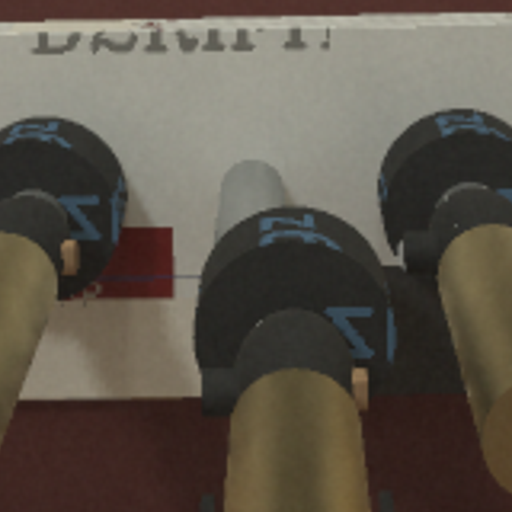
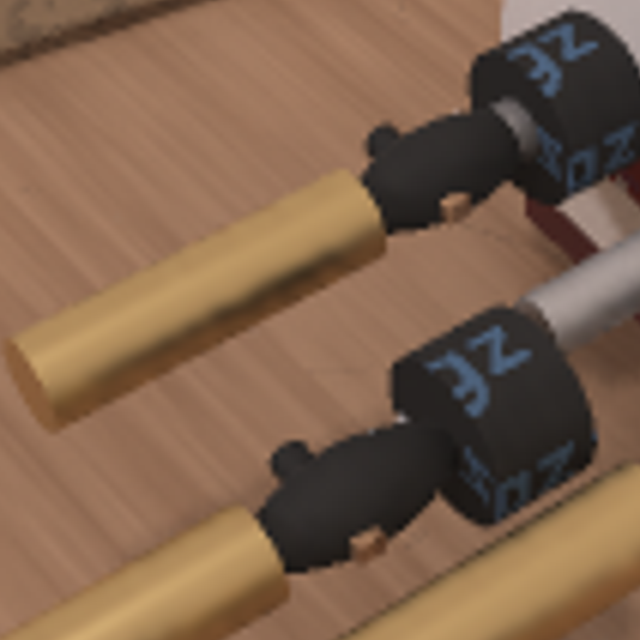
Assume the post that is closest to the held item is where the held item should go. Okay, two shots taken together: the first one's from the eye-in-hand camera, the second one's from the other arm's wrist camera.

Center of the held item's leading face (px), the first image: (293, 296)
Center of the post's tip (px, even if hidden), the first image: (247, 264)
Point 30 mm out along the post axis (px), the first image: (240, 390)
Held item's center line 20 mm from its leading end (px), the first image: (294, 380)
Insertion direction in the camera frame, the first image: [0.03, -0.20, 0.98]
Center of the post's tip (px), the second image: (535, 330)
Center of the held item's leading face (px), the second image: (539, 387)
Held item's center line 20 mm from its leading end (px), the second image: (353, 496)
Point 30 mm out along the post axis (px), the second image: (253, 492)
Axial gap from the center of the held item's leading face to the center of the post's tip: 2.6 mm
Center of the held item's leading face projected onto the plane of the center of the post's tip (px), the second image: (562, 373)
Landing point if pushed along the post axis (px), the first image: (292, 287)

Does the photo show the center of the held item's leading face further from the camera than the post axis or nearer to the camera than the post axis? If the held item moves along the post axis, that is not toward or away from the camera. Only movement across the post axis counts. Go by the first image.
Further

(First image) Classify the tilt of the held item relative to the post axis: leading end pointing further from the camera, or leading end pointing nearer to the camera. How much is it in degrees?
0.2 degrees nearer
